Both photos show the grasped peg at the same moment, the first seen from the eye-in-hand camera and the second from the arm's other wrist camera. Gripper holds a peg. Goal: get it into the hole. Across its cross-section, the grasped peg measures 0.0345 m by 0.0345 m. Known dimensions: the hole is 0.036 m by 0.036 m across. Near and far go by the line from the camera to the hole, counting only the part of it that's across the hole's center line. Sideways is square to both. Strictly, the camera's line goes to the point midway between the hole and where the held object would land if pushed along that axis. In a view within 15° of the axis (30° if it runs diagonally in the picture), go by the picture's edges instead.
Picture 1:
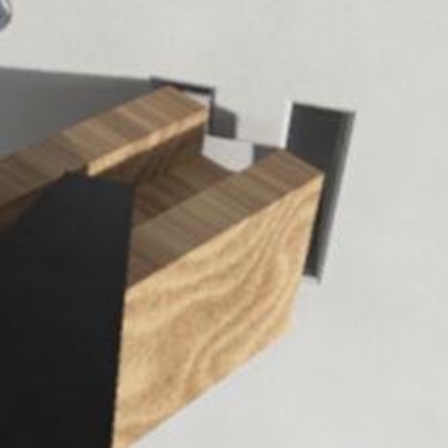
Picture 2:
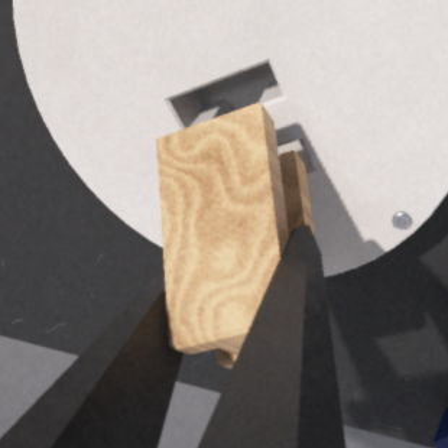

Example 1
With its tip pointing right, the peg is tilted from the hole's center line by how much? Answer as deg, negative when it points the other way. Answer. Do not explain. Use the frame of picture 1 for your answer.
33

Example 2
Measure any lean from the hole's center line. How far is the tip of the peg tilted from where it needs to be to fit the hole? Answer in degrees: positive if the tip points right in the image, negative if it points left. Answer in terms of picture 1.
+33°

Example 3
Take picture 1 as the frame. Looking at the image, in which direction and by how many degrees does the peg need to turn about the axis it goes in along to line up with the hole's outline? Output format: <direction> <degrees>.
counterclockwise 2

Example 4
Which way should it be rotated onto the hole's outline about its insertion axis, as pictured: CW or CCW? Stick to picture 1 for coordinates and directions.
CCW

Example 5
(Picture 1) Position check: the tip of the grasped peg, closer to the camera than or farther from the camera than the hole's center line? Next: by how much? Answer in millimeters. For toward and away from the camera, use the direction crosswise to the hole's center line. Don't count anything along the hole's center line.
Closer, 0.6 mm
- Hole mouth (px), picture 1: [239, 187]
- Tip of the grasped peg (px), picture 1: [234, 210]
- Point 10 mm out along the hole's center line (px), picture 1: [233, 214]
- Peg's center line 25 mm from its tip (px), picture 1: [142, 264]
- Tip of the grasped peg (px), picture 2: [234, 149]
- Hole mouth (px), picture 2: [243, 136]
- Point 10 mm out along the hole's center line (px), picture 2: [236, 149]
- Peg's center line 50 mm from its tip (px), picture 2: [250, 294]
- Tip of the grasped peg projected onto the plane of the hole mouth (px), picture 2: [241, 136]
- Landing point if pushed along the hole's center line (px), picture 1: [240, 184]
